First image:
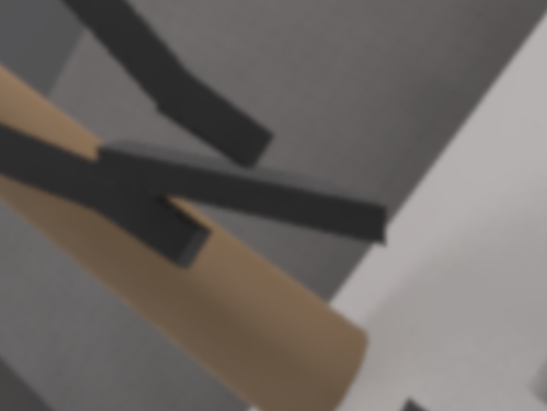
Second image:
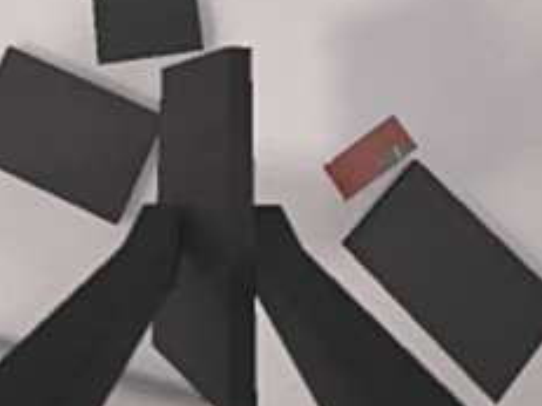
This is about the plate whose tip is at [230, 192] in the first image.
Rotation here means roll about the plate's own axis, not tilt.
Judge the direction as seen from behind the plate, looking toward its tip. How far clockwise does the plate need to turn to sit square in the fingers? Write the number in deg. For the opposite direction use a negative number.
-26
